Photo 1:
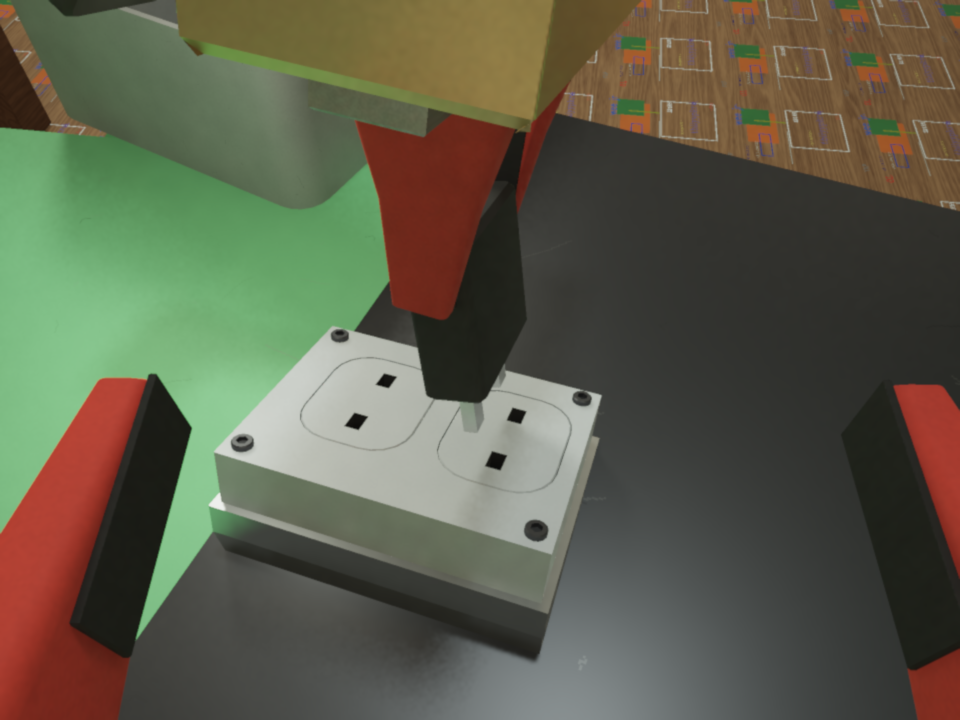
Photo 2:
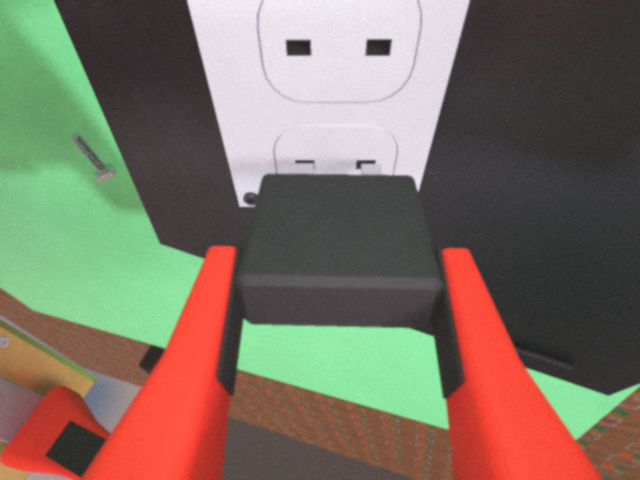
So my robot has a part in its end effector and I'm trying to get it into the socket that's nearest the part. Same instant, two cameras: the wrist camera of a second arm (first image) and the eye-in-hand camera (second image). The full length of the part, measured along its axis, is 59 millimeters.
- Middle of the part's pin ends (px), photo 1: (486, 403)
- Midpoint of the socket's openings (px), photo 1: (506, 437)
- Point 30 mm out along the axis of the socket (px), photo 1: (519, 353)
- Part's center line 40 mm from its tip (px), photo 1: (469, 279)
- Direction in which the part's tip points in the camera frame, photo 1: [0.11, 0.84, 0.54]
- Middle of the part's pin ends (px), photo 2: (337, 168)
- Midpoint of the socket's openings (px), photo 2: (335, 164)
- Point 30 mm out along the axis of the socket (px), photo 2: (336, 230)
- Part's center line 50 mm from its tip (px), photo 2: (337, 278)
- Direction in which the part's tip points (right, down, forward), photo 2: [0.03, -0.66, 0.75]
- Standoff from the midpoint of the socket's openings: 9.8 mm
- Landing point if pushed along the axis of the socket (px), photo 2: (336, 148)
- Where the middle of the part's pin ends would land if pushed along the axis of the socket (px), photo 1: (482, 429)
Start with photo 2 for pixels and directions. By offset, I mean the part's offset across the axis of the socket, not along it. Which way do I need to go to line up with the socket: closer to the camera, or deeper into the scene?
Deeper into the scene.
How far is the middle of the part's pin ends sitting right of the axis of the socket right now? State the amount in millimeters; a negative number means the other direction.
+0.7
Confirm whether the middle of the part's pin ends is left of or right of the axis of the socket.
Right
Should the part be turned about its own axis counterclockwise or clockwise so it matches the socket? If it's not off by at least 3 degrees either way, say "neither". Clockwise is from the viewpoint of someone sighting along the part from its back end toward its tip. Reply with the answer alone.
neither
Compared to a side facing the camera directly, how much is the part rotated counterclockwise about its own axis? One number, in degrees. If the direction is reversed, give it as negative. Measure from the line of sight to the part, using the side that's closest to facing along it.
-1
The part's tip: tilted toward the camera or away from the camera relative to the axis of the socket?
Away
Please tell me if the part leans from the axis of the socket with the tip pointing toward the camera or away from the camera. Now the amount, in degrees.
Away, 12 degrees
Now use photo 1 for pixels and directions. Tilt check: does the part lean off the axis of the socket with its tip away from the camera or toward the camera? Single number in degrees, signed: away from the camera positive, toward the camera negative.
-1
